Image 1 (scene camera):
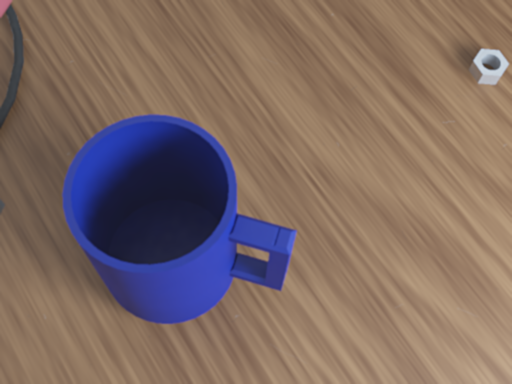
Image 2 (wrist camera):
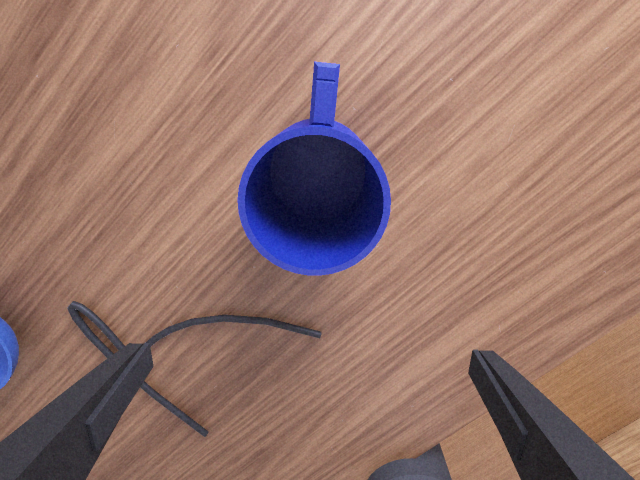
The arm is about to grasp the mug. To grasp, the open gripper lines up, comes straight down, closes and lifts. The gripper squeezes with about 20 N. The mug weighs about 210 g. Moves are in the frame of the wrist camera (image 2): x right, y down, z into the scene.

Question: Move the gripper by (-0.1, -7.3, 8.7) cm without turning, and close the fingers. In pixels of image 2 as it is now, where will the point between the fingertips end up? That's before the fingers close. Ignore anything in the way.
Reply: (312, 166)

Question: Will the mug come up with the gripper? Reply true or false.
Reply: true

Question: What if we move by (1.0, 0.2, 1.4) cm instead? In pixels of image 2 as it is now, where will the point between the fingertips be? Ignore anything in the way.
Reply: (342, 351)

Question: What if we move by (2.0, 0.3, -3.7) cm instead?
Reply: (410, 432)
